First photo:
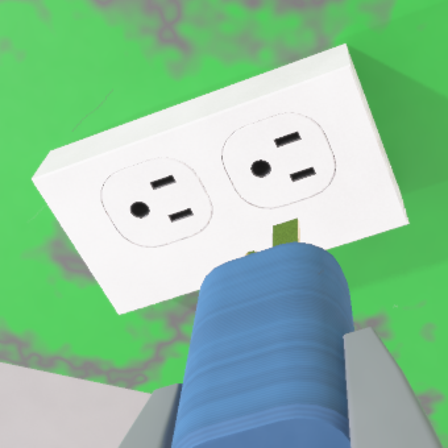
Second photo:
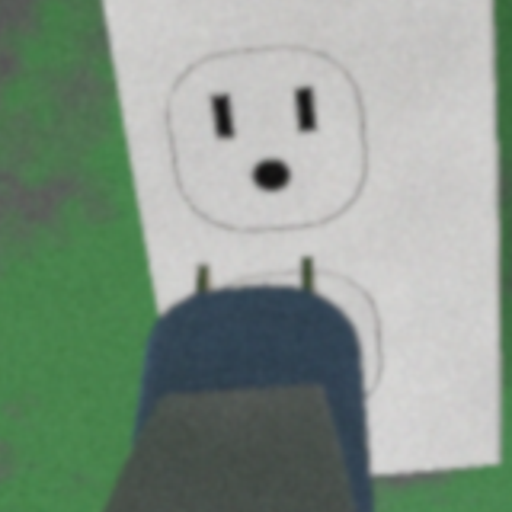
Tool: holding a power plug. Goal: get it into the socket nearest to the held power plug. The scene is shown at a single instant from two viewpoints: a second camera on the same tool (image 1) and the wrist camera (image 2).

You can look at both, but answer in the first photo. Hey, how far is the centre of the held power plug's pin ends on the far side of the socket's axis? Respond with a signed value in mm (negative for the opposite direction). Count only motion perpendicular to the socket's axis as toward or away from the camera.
0

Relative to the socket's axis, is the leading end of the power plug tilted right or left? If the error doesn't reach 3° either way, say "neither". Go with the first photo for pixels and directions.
neither
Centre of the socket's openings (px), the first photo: [279, 162]
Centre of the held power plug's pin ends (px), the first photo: [276, 250]
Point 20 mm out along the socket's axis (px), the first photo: [278, 198]
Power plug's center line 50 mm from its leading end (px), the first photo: [271, 423]
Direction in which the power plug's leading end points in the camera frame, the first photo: [0.00, -0.44, 0.90]
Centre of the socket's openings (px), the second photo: [267, 142]
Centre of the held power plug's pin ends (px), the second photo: [262, 312]
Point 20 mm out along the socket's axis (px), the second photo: [265, 212]
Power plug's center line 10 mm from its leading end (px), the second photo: [260, 362]
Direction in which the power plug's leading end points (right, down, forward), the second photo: [0.00, -0.44, 0.90]
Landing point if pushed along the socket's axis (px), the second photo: [267, 143]
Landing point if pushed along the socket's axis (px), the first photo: [278, 162]

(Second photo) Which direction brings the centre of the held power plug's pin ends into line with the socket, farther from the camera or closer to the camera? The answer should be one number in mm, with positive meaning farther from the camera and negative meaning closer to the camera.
0
